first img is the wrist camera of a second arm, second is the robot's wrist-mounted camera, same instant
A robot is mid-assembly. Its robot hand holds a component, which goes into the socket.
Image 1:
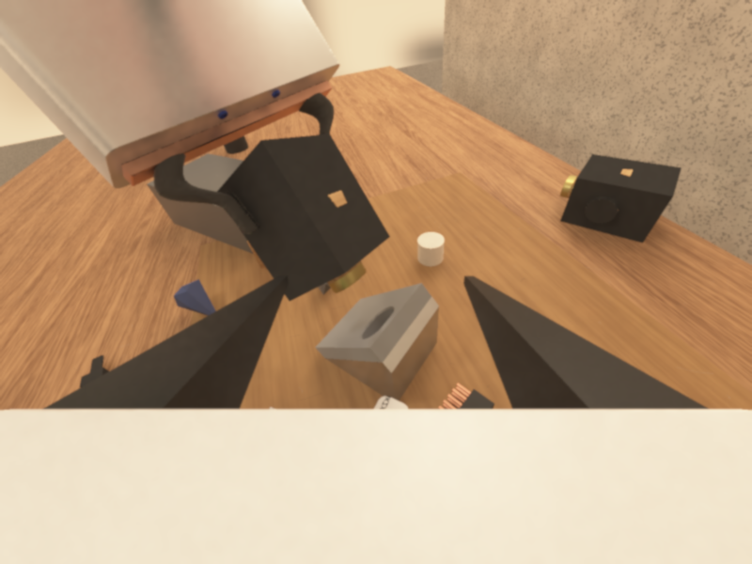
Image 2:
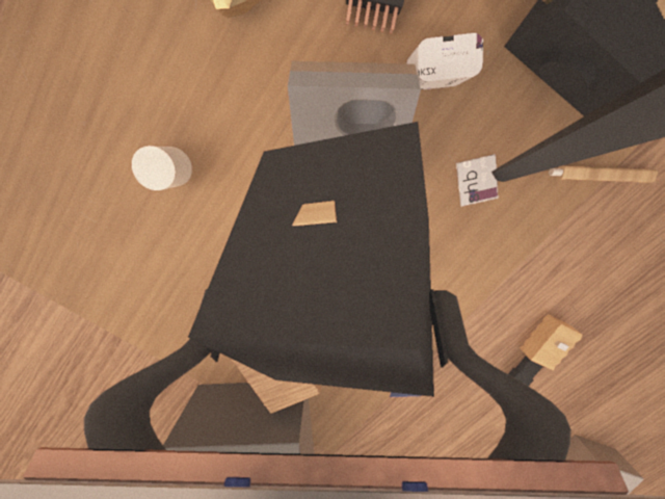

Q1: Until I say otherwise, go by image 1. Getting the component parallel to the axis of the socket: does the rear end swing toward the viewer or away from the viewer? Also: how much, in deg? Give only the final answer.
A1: Toward, 3°

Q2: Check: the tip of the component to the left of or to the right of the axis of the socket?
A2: Right

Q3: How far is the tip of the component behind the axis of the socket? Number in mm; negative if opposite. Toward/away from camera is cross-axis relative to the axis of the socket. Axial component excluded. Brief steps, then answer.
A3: Image 1: tip at [351, 282], socket at [377, 322]
Image 2: tip at [355, 169], socket at [366, 120]
Let g be the gap along the axis, d the offset away from image 1's camera, and s the offset to the right in image 1
s ≈ 3.5 mm
In image 1 it looks 30.1 mm out along the axis: 0.94 g + 0.34 d = 30.1
In image 2 it looks -6.1 mm across the axis (right is positive): -0.61 d - 0.79 s = -6.1
Solving: g = 30.0 mm, d = 5.5 mm
So: 5.5

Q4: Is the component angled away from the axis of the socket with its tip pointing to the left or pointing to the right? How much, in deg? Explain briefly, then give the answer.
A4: Tip at [351, 282]
50 mm back along its center line: [307, 213]
If it were straight, that would be at [299, 218]
The difference has a component of 9.8 px to the right
At about 1.66 px/mm, that's 9.8 / 1.66 = 5.9 mm
Its rear end leans asin(5.9 / 50) = 7° that way, so its tip points to the left
So: Left, 7°

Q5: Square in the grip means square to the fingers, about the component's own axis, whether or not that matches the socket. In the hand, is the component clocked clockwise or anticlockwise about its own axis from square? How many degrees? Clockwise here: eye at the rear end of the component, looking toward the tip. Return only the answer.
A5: Anticlockwise, 19°

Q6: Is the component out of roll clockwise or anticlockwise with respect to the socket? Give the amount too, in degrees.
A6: Anticlockwise, 19°
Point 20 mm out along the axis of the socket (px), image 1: [357, 299]
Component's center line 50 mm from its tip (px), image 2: [339, 268]
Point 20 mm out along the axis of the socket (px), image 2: [367, 148]
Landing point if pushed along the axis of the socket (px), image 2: [353, 125]
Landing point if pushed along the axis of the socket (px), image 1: [379, 316]

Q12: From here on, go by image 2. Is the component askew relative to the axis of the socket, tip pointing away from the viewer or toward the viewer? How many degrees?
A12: Away, 2°

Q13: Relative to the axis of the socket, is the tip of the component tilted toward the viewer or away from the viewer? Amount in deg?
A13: Away, 2°
